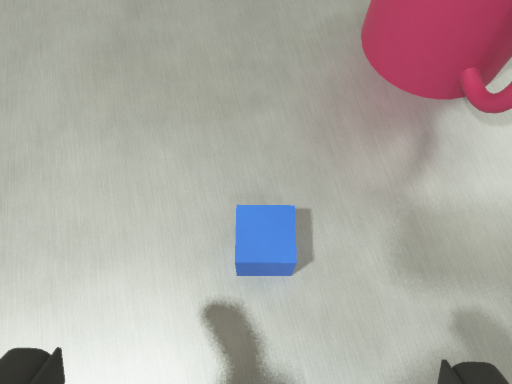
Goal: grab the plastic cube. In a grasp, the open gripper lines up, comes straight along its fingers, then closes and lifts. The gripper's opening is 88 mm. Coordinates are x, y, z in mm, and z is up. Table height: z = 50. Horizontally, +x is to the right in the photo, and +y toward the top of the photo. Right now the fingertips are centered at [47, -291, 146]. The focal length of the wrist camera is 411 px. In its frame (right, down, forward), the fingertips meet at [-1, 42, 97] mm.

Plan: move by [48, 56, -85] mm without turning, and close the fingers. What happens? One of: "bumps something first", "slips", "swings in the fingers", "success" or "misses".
bumps something first

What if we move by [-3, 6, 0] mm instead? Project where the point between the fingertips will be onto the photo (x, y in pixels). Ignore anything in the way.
[238, 342]

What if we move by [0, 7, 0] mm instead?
[252, 336]
